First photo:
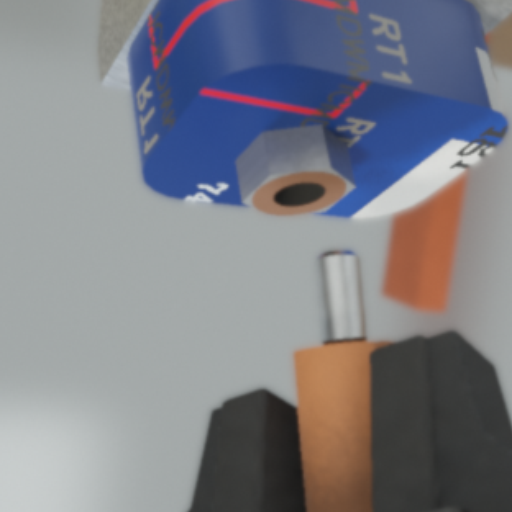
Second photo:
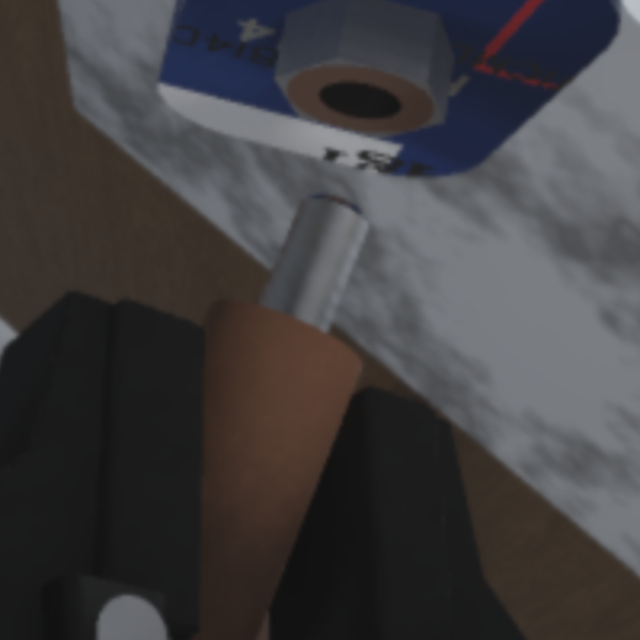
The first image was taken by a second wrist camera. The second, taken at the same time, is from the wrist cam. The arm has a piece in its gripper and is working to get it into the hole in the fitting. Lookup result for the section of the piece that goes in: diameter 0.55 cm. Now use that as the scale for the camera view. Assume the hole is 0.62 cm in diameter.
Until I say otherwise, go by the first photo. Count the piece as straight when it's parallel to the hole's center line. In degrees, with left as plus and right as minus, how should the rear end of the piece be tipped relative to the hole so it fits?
-5°
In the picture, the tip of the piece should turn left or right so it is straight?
left
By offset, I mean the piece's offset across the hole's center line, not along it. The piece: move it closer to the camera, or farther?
Closer
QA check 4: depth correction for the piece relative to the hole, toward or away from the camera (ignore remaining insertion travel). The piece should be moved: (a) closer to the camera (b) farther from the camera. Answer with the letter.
a
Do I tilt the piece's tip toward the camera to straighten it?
No.
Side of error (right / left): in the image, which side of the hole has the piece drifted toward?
Right
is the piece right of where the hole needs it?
yes
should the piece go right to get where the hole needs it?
no
